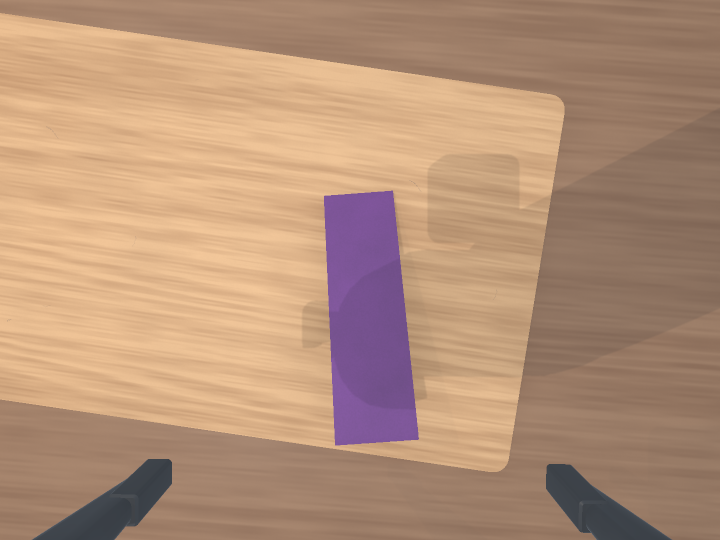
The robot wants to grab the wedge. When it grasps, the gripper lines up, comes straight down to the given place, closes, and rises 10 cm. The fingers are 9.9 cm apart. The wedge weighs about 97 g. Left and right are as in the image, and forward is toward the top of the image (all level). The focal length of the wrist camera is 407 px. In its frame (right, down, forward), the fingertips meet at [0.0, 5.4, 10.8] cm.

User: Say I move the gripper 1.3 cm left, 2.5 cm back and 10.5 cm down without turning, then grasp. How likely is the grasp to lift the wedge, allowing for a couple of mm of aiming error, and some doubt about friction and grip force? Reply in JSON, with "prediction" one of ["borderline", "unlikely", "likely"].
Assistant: {"prediction": "borderline"}

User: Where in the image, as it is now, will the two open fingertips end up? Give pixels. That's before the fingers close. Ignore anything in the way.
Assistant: [242, 413] and [429, 416]

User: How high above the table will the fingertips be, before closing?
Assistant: 1.3 cm

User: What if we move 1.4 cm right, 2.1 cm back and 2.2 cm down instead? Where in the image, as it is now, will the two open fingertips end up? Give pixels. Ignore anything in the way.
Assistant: [250, 498] and [558, 503]

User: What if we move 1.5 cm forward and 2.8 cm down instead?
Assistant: [211, 383] and [508, 386]

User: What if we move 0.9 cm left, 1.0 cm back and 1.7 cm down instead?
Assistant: [169, 474] and [491, 478]

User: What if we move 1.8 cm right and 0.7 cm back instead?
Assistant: [241, 497] and [614, 502]

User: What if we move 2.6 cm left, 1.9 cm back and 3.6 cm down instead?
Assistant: [148, 471] and [426, 475]
